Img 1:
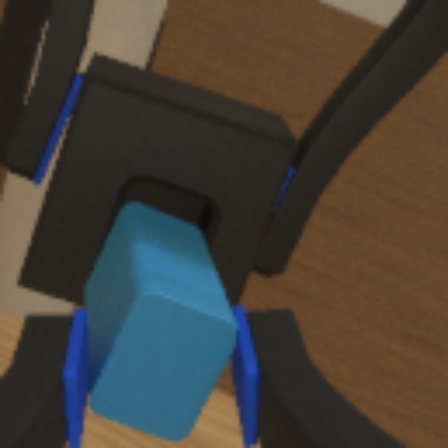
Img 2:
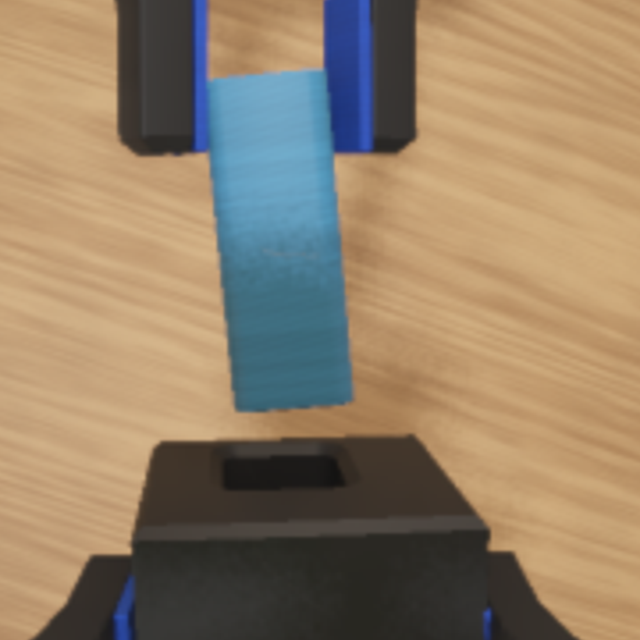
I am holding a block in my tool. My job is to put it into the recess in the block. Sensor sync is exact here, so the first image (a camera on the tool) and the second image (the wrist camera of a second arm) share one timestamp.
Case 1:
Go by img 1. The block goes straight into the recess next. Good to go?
Not yet. Swing the block's tail end 4° left, pivoting on its tip. Twist it 6° counterclockwise, as seen from its tail end. Shift the block 2.2 mm right. Then slide it straight in.
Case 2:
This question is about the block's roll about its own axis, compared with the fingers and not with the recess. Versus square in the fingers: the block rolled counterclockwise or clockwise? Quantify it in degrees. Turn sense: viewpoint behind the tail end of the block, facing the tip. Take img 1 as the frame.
clockwise, 26°
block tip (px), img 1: (143, 264)
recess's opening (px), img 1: (156, 246)
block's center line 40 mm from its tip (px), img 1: (163, 369)
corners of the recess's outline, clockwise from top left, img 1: (131, 178), (217, 207), (179, 310), (95, 283)
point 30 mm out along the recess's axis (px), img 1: (156, 307)
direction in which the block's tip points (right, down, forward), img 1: [-0.10, -0.25, 0.96]
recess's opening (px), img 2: (282, 464)
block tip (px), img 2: (295, 393)
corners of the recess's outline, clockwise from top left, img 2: (221, 446), (333, 443), (352, 484), (221, 487)
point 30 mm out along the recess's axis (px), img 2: (279, 232)
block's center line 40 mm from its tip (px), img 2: (266, 82)
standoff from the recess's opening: 9.1 mm
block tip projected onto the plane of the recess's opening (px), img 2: (296, 461)
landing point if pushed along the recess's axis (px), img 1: (143, 248)
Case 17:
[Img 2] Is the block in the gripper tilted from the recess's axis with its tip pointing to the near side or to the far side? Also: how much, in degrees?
0°
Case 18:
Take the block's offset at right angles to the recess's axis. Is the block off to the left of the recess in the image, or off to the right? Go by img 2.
It's off to the right.
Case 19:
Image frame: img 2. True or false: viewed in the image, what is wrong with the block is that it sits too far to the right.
True
